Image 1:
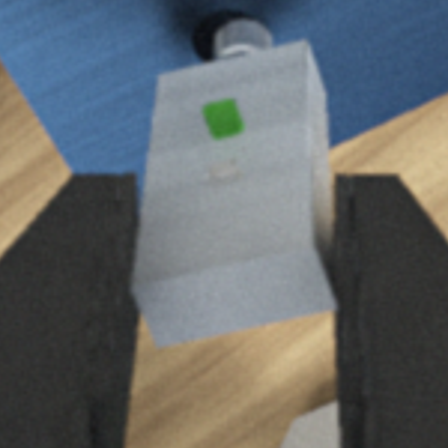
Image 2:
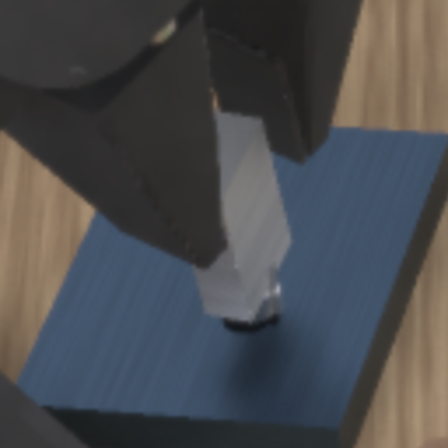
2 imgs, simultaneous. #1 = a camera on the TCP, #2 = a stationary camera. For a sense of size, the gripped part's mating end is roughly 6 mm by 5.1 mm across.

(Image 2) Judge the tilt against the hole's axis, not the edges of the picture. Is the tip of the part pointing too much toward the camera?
No
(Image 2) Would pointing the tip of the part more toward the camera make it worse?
No
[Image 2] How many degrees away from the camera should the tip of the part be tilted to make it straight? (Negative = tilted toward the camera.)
-8.4°
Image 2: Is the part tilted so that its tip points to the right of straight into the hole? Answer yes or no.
yes
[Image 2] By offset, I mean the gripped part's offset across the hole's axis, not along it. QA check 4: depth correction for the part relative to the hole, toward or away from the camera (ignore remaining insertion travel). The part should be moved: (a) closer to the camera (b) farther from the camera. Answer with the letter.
a
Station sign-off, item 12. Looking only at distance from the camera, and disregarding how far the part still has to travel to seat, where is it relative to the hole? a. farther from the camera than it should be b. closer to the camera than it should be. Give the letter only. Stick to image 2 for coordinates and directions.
a
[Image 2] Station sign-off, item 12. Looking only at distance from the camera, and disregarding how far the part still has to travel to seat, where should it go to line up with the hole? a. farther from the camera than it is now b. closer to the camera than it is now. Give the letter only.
b
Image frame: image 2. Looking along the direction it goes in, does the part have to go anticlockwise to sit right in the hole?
Yes
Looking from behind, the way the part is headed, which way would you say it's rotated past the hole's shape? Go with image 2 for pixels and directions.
Clockwise.
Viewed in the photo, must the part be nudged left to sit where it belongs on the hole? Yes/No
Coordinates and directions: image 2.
Yes
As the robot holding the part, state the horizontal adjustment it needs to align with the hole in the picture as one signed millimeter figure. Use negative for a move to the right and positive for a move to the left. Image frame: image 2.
+1.2 mm
